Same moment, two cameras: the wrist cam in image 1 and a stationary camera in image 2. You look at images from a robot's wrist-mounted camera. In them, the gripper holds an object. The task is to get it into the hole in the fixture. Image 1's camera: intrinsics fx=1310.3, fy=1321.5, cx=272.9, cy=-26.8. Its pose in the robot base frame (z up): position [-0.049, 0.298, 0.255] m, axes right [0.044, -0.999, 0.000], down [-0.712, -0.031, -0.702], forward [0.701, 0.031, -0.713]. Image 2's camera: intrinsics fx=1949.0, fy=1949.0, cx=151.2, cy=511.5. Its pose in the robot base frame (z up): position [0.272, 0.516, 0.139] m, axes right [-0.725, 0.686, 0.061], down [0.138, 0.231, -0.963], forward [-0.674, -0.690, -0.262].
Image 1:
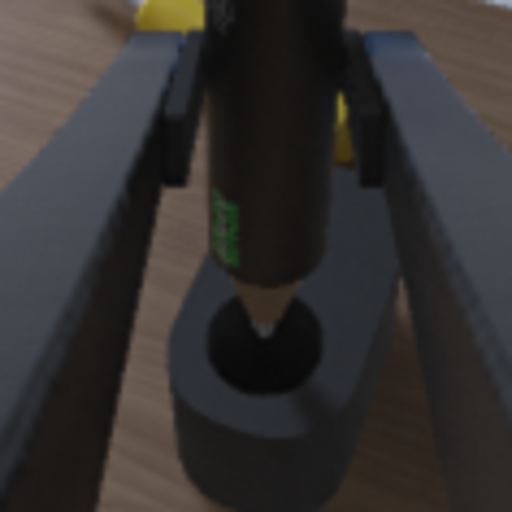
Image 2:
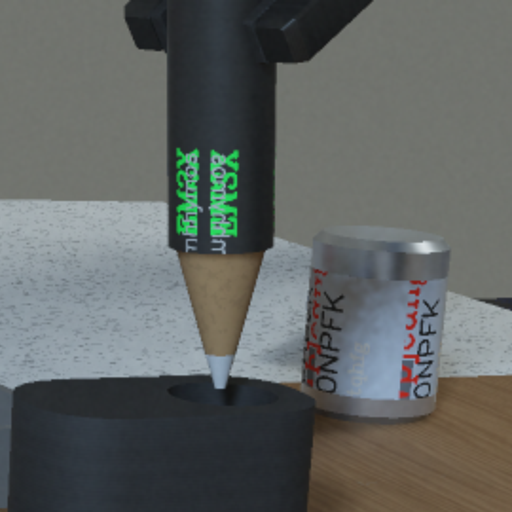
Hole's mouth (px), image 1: (264, 340)
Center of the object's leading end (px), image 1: (264, 332)
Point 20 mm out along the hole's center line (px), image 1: (264, 267)
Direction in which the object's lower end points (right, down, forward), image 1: [-0.02, 0.75, 0.66]
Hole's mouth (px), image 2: (222, 394)
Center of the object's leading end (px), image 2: (220, 387)
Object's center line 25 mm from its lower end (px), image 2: (220, 231)
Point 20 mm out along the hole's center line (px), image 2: (231, 269)
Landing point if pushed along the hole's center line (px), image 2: (219, 394)
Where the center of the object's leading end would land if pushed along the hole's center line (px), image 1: (264, 336)

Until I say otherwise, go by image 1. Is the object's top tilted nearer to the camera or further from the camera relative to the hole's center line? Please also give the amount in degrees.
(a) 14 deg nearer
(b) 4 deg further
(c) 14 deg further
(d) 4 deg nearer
b

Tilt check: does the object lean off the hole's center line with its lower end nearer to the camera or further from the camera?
Nearer

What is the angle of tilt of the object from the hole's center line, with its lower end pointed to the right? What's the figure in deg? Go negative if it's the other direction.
-1
